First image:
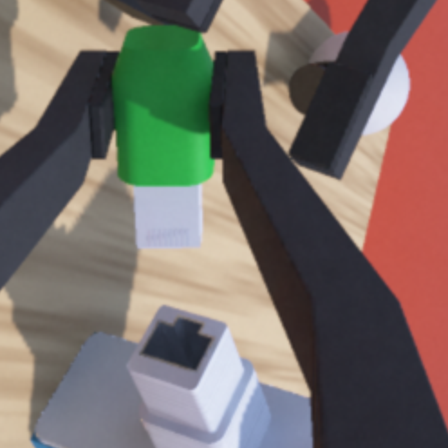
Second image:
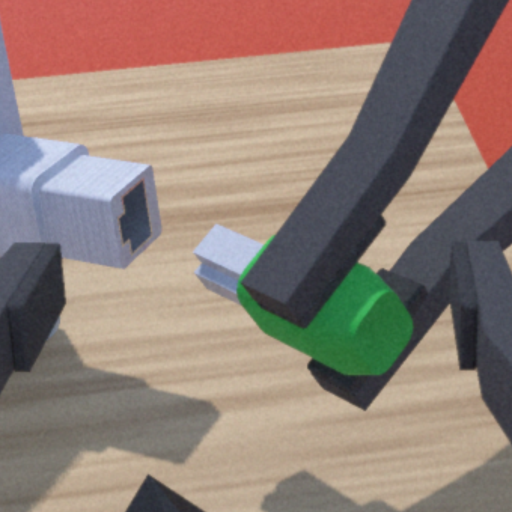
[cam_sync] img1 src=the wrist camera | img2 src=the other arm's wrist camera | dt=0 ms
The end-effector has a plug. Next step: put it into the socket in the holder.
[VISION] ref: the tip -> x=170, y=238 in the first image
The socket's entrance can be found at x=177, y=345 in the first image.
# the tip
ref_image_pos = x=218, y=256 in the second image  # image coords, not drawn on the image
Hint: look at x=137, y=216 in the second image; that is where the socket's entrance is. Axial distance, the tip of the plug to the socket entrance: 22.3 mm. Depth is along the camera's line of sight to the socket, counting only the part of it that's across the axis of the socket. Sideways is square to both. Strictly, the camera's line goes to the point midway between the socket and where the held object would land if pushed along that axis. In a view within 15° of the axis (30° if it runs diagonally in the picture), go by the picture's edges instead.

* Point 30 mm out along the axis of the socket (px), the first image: x=135, y=250
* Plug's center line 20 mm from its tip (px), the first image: x=166, y=142
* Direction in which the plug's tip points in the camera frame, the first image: [0.01, 0.94, 0.34]
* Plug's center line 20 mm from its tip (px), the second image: x=295, y=292
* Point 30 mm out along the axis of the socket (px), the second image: x=278, y=240
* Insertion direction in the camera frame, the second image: [-0.92, -0.13, 0.36]
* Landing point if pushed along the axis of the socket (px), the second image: x=112, y=238
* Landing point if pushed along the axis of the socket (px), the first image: x=198, y=308

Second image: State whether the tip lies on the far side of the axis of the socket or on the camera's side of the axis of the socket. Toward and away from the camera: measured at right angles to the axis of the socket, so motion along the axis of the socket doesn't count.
Camera's side

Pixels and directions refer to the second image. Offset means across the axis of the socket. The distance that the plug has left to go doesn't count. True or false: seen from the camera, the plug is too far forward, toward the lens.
True

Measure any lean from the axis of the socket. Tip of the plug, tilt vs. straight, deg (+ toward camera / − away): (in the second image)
-19°

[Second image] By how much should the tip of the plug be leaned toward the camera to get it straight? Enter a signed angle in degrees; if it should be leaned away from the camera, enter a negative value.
19°

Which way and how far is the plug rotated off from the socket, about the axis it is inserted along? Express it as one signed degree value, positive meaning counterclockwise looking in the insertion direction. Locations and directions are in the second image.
+26°

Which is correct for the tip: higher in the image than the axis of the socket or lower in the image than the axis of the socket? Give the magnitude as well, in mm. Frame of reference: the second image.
5 mm lower

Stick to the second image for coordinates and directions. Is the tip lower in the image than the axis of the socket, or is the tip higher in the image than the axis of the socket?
Lower
